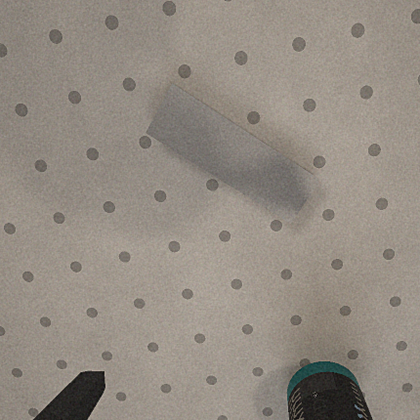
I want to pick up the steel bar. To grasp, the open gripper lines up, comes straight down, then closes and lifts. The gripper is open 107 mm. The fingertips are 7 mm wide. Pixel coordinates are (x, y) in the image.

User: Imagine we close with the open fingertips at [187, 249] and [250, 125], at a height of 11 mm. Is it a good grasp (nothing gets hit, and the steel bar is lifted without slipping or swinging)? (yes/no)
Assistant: yes
